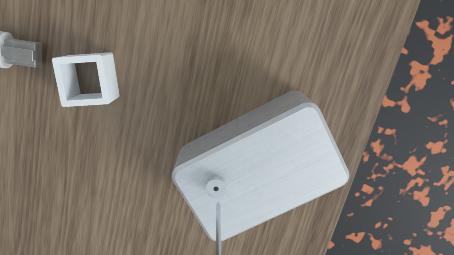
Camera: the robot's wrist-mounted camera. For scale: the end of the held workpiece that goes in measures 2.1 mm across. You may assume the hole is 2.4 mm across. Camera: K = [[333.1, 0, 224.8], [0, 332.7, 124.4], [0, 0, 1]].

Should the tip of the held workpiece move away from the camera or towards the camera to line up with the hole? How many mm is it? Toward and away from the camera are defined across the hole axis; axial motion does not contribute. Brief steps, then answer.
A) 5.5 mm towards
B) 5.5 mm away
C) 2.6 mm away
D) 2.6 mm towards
Tip at (218, 201), hole at (215, 189)
Gap along the axis ≈ 1.3 mm
Pushed straight in, it lands at (218, 199)
Its miss has a component of 10.6 px away from the camera
Scale that way ≈ 1.94 px/mm
Offset = 10.6 / 1.94 = 5.5 mm
Answer: A

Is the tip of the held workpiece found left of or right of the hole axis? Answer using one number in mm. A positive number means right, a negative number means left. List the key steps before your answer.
Tip at (218, 201), hole at (215, 189)
Gap along the axis ≈ 1.3 mm
Pushed straight in, it lands at (218, 199)
Its miss has a component of 3.0 px right
Scale that way ≈ 2.16 px/mm
Offset = 3.0 / 2.16 = 1.4 mm
Answer: 1.4

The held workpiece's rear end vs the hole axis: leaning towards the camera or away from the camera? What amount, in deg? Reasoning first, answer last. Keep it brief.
If it were straight, the held workpiece would be seen about 29° from end-on
It's seen about 39° from end-on
Its rear end leans 39 - 29 = 10° away from the camera, so its tip points towards the camera
Answer: Away, 10 deg
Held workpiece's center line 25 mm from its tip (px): (218, 241)
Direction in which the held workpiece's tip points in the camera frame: [-0.02, -0.43, 0.90]
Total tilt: 9 deg
